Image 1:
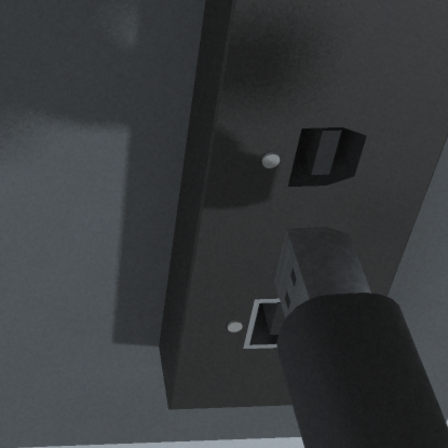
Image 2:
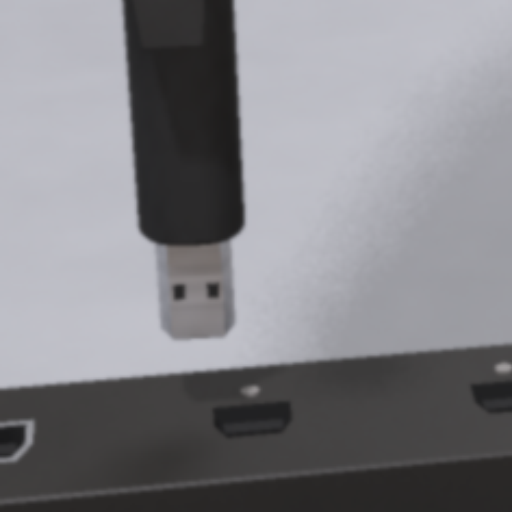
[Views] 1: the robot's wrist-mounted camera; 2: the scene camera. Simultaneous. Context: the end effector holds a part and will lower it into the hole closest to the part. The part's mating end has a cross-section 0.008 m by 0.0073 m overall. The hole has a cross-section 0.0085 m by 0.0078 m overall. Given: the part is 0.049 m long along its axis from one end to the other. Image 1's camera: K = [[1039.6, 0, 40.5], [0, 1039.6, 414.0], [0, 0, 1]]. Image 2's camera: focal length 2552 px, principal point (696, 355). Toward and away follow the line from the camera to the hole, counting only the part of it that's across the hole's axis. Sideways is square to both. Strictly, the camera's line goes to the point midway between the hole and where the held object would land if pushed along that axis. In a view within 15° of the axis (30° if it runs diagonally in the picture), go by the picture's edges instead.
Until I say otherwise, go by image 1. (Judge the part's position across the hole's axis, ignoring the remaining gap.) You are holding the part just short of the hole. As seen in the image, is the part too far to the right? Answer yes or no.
No

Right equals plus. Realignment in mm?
5 mm

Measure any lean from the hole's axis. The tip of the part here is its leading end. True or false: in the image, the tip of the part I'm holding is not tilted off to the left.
False

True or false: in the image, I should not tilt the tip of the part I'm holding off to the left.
True

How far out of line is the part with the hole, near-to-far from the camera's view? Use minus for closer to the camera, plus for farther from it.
+3 mm

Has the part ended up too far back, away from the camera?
Yes
